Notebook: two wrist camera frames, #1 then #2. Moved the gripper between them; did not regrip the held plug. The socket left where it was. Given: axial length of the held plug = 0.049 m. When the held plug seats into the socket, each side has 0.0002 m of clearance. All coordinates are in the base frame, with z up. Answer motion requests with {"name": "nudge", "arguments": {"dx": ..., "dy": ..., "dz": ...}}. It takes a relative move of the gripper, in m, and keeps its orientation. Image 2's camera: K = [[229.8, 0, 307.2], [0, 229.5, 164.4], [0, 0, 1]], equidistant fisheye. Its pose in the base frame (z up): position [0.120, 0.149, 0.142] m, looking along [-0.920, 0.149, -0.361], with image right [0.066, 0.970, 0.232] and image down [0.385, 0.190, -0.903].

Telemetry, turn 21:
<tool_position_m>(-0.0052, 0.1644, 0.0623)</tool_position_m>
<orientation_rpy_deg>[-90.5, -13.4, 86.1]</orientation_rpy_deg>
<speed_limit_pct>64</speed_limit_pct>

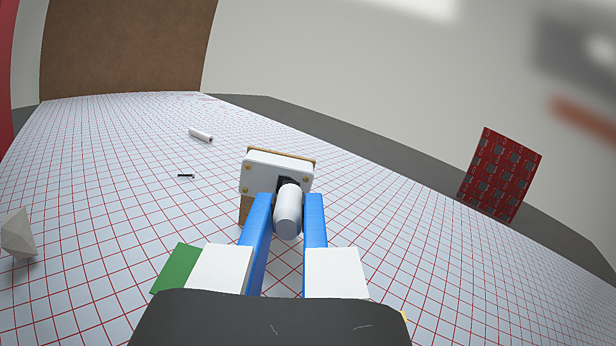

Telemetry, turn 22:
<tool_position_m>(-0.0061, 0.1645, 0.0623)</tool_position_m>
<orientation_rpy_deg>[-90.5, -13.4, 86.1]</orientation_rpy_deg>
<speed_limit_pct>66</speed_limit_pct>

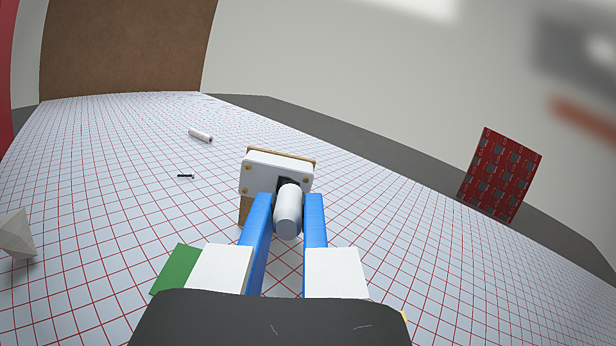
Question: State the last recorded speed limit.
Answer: 66%
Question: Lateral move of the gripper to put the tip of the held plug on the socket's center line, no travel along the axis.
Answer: {"name": "nudge", "arguments": {"dx": -0.0003, "dy": -0.0052, "dz": 0.0006}}
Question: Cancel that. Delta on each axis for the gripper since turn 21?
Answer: (-0.0009, 0.0001, 0.0000)
